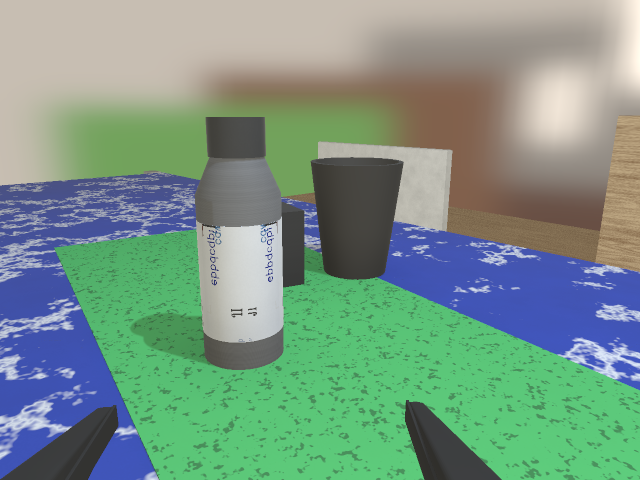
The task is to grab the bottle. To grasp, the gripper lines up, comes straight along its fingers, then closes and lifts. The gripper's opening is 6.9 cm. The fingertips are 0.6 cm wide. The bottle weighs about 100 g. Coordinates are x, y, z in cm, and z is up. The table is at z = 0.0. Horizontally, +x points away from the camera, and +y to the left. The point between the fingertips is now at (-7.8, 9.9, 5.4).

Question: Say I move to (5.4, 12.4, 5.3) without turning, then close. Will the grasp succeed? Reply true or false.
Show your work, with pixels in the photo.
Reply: Open fingertips: (174, 256) and (311, 255)
Their height above the table: 5.3 cm
Way in: clear.
The fingers overlap it by 1.9 cm from their tips.
Width at the pads: 4.1 cm
Once gripped, the pads press on it about 10° from head-on.
Weight: about 100 g
Center of mass: (240, 254)
The pads can hold that.
Answer: true

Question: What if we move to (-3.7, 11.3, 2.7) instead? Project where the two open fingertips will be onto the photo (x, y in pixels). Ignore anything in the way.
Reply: (134, 409) and (340, 406)

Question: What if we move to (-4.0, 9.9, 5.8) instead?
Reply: (166, 329) and (385, 326)

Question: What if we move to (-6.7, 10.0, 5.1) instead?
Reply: (133, 400) and (394, 395)
